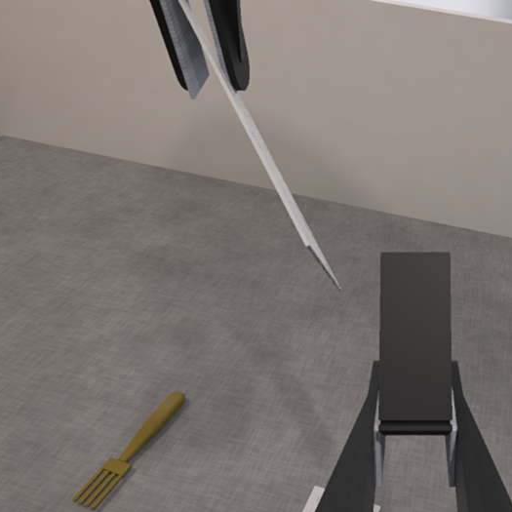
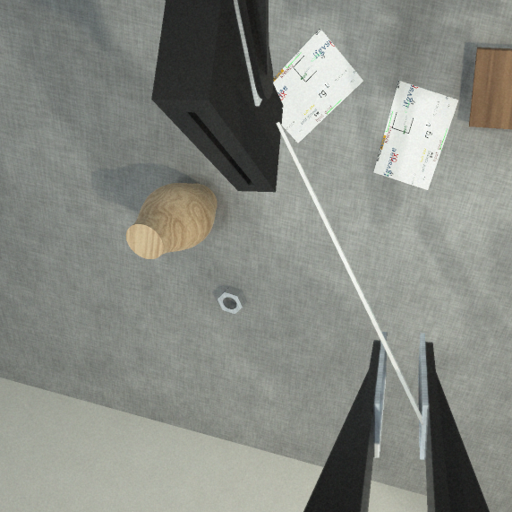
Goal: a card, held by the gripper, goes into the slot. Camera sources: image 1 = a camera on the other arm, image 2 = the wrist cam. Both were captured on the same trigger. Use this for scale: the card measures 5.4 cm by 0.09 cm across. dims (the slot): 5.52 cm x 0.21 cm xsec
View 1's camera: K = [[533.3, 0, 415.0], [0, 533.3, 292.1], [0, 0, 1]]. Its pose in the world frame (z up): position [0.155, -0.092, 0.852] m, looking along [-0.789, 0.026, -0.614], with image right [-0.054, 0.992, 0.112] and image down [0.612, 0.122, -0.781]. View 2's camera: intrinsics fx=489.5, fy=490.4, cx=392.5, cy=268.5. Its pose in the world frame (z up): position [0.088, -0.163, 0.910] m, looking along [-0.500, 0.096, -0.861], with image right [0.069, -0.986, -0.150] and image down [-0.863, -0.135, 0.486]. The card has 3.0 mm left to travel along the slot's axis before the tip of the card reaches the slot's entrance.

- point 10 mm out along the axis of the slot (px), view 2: (223, 184)
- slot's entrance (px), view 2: (226, 155)
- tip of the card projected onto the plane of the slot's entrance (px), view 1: (326, 283)
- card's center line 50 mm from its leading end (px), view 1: (250, 125)
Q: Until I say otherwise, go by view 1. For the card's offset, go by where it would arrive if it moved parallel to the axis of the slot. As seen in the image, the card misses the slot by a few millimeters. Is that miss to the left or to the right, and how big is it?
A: To the left, 24.4 mm
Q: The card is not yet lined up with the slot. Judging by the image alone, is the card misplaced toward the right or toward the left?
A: Toward the left
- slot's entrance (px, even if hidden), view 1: (415, 284)
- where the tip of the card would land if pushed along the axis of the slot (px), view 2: (299, 154)
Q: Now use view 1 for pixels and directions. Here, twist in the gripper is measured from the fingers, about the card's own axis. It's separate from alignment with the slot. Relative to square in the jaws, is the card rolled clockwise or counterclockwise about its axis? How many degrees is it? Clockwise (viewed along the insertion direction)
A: 0°
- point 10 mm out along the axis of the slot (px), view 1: (415, 250)
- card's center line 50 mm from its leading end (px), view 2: (365, 302)
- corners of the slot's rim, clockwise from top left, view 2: (187, 113), (194, 113), (254, 185), (249, 185)
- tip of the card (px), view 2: (298, 163)
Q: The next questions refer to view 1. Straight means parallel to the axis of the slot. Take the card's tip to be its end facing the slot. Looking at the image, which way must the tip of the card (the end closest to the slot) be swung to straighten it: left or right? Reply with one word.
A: left
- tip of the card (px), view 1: (327, 272)
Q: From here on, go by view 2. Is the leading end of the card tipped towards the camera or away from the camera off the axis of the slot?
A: away
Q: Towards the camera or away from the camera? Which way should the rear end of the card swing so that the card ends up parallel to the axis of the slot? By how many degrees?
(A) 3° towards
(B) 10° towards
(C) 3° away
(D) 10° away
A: D
